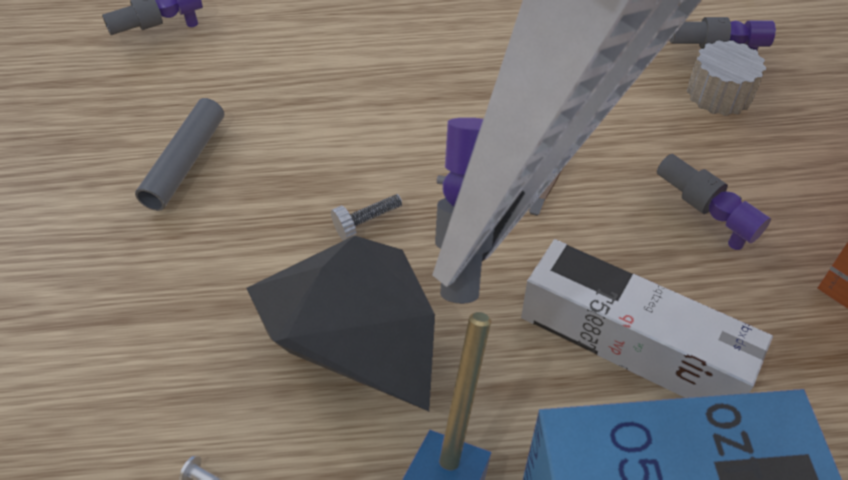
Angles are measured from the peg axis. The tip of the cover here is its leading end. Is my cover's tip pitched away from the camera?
No.

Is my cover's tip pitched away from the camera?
No.

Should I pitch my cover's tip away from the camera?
Yes.

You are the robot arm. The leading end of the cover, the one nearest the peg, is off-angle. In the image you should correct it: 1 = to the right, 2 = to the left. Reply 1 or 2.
2

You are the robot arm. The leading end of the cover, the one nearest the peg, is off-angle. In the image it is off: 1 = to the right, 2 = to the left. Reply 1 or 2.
1

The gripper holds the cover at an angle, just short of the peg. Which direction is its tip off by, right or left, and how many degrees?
Right, 6.3 degrees

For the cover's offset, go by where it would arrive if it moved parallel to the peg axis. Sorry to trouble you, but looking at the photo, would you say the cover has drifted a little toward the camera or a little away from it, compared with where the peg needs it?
away

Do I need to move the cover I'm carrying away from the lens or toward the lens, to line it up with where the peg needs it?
I need to move it toward the lens.

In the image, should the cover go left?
No

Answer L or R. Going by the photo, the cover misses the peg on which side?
L

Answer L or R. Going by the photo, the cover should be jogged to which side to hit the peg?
R
